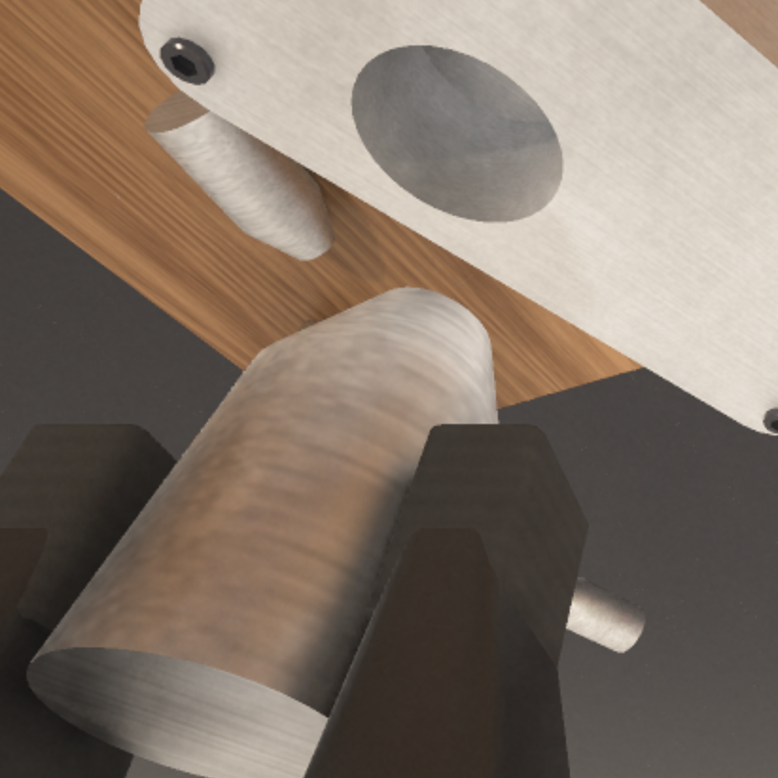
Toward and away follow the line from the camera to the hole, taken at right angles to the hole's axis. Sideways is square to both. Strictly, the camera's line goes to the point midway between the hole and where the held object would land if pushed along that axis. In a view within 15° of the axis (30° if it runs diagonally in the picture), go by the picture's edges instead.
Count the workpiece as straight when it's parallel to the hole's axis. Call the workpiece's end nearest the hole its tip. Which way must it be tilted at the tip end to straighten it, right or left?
left

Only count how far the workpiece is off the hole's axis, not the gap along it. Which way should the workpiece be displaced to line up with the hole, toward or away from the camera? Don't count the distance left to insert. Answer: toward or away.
toward

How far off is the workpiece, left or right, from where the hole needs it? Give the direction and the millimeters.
5.5 mm right

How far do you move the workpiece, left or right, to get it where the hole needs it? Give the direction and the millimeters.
5.5 mm left
